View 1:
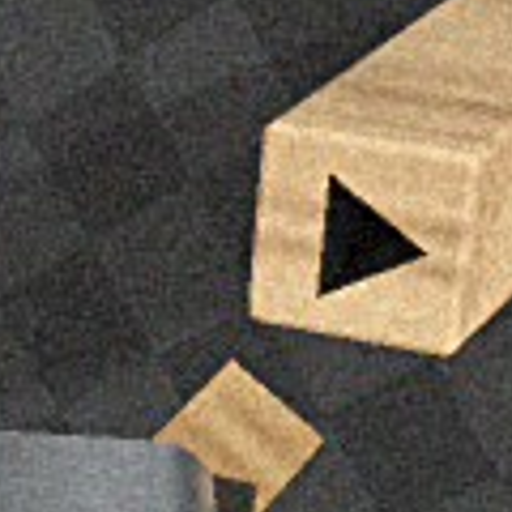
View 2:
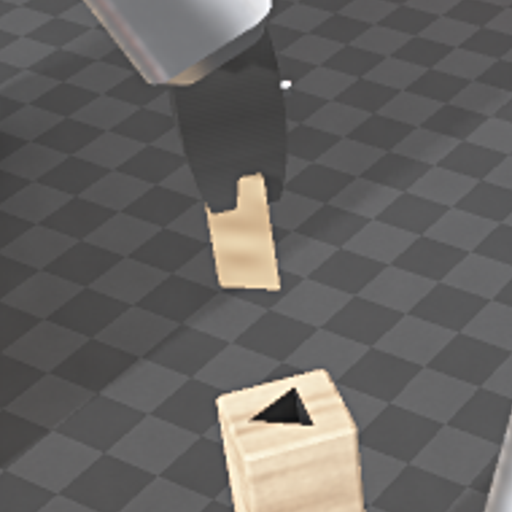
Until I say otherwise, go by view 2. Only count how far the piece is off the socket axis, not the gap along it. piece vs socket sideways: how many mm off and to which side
1 mm, left

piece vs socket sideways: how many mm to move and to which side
1 mm, right

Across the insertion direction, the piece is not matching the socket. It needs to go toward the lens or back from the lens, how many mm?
Toward the lens, 5 mm.

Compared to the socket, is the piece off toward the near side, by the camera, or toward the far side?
Toward the far side, 5 mm.

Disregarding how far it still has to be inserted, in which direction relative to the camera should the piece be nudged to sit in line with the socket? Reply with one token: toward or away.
toward

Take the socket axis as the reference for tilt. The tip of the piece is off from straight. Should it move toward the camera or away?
away

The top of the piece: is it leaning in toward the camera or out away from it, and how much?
Out away from the camera, 4.0 degrees

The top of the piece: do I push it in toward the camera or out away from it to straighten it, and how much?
In toward the camera, 4.0 degrees
